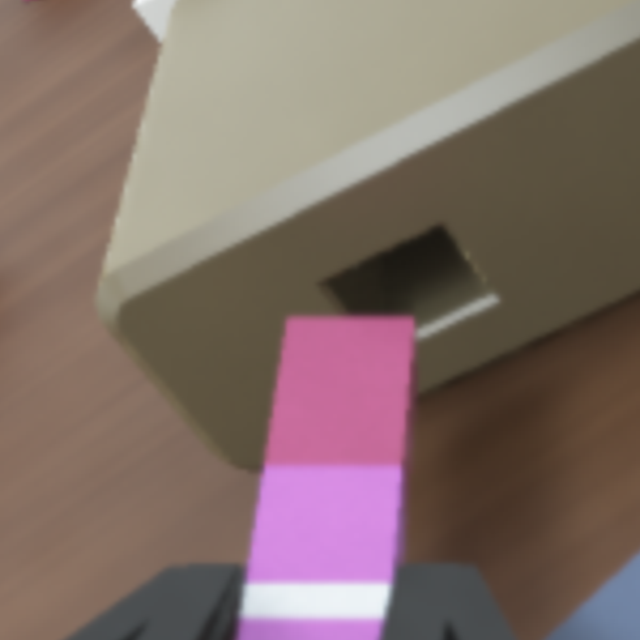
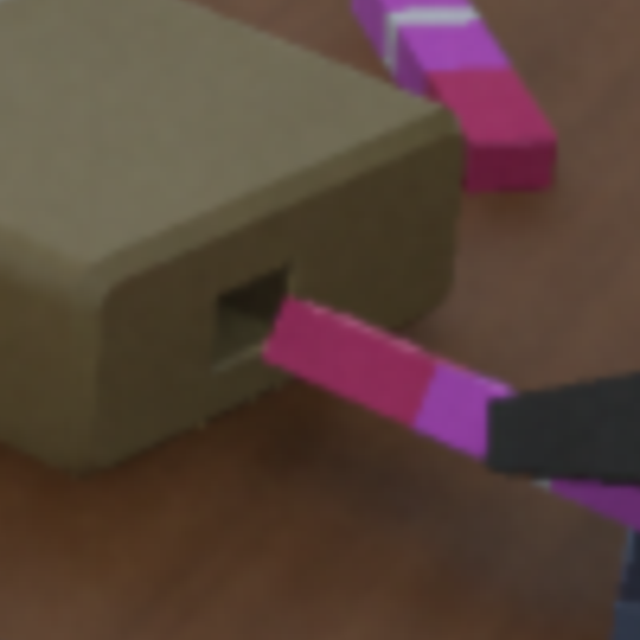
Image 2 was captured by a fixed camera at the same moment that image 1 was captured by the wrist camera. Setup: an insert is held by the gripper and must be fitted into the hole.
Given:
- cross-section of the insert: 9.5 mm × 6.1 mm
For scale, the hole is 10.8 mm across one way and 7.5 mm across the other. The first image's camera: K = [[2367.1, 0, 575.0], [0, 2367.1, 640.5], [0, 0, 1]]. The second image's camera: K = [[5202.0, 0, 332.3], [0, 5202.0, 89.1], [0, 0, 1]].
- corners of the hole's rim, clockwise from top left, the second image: [218, 299], [294, 264], [289, 334], [214, 369]
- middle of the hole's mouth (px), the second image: [254, 316]
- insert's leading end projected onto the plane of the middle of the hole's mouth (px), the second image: [234, 305]
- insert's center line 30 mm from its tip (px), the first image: [323, 609]
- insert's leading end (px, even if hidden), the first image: [354, 346]
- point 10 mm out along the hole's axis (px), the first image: [401, 367]
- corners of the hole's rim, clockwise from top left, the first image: [324, 286], [441, 227], [491, 298], [376, 353]
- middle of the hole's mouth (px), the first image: [408, 292]
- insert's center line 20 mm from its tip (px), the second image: [464, 409]
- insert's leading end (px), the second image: [298, 334]
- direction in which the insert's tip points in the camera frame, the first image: [0.00, -0.68, 0.74]
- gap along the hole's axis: 8 mm
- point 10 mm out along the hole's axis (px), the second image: [334, 352]

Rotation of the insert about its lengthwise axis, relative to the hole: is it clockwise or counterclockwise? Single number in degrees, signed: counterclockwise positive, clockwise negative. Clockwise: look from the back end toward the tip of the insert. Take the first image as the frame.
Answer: -30

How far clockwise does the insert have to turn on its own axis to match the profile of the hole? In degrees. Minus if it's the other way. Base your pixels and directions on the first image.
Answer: -30
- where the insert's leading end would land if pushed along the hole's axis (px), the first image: [361, 287]

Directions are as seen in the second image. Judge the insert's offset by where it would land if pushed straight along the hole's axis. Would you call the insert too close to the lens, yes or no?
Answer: Yes

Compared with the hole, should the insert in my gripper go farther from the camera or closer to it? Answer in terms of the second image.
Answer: It should go farther from the camera.
